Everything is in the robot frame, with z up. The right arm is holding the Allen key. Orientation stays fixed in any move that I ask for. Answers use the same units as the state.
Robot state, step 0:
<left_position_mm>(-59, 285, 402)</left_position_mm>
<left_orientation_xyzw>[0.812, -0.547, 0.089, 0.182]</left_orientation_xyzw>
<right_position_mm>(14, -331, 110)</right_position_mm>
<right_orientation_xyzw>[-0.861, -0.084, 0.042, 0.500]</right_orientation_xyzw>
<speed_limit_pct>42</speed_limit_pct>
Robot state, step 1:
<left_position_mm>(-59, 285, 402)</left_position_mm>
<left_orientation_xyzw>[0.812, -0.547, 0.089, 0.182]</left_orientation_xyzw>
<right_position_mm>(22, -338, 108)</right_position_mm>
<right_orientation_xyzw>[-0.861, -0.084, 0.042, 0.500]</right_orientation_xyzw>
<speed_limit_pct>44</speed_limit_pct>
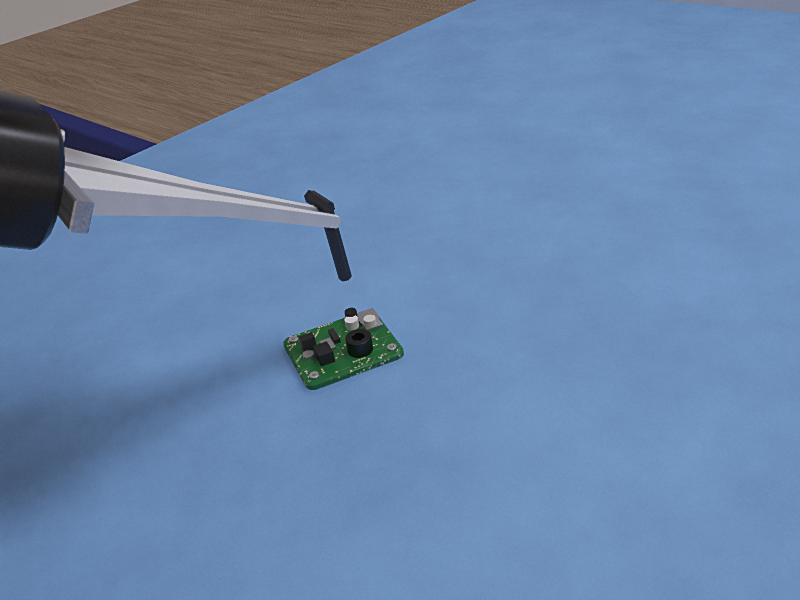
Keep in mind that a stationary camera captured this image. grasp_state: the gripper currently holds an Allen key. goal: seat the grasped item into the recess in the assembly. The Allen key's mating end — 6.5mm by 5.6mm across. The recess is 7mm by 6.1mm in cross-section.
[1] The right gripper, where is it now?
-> (22, -338, 108)

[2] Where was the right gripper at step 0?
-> (14, -331, 110)
